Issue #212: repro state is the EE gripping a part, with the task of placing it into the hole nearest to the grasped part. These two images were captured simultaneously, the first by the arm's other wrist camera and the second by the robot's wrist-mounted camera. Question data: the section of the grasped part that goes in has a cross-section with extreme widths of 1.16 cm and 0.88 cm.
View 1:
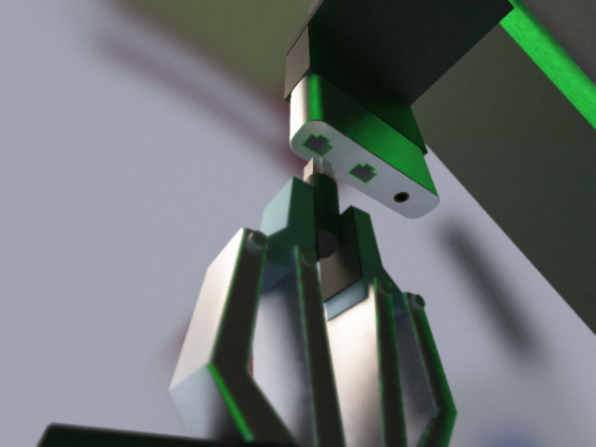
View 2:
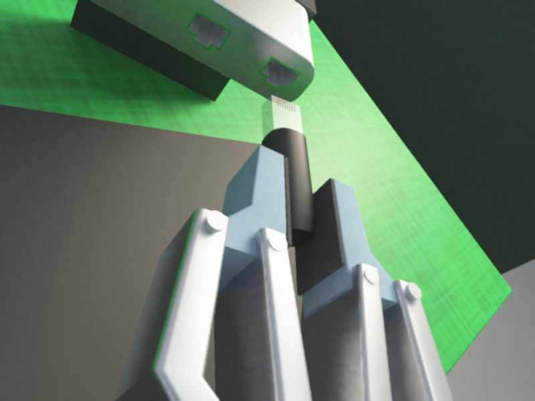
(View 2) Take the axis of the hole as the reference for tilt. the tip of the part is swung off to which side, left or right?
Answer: left
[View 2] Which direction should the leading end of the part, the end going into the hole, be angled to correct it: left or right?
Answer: right
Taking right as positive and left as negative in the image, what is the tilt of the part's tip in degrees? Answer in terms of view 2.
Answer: -2°
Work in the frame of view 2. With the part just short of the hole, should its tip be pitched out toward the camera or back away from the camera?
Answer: Back away from the camera
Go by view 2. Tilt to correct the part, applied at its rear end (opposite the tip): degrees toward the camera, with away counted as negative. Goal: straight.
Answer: 11°
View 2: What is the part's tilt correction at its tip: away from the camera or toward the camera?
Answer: The tip needs 11° away from the camera.
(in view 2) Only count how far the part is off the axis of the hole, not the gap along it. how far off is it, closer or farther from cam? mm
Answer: farther, 1.1 mm
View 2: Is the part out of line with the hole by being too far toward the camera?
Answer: No
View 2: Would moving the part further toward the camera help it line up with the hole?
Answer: Yes
